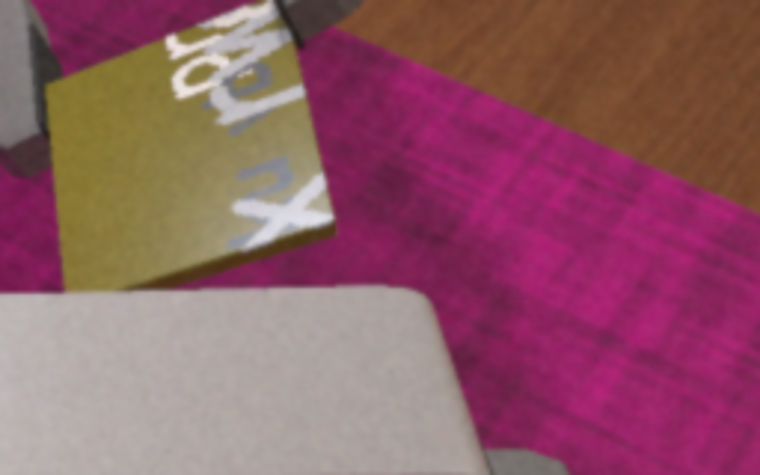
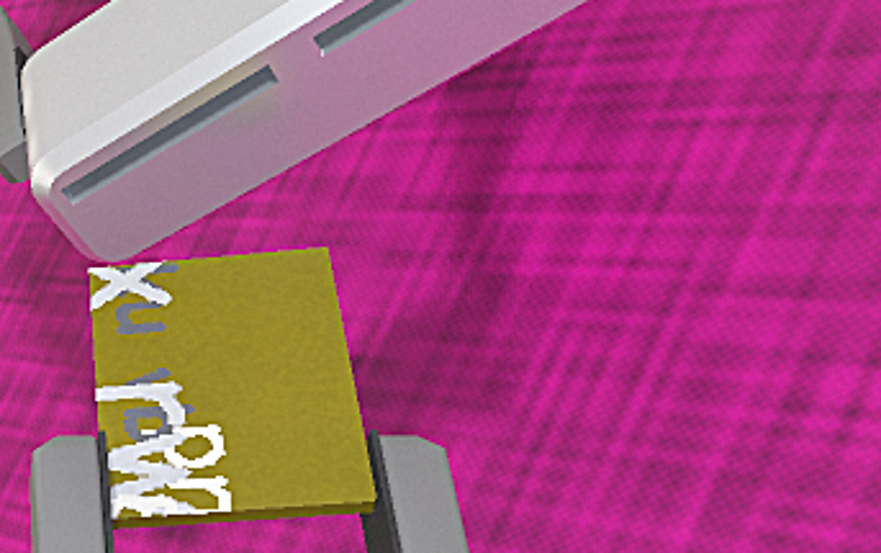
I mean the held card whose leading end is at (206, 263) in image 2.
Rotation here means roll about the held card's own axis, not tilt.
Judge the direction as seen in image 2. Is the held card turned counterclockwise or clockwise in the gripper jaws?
Counterclockwise
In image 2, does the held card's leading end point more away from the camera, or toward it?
Away
